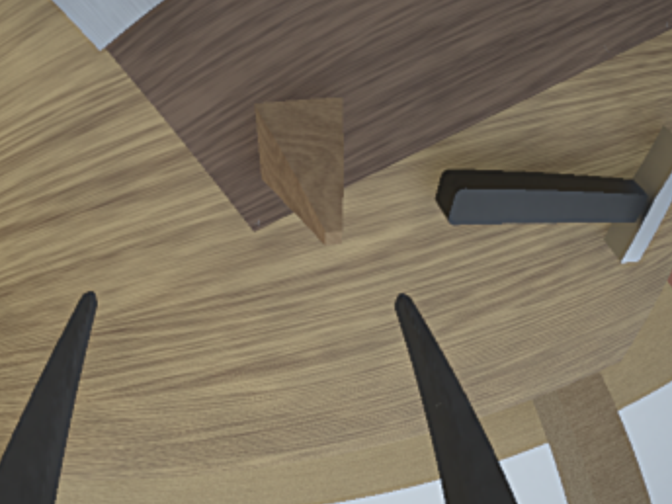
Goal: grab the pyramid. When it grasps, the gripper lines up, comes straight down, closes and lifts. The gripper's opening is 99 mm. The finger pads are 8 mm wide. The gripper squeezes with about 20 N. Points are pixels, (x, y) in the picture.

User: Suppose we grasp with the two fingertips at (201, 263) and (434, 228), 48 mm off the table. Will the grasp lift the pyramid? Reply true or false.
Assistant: false
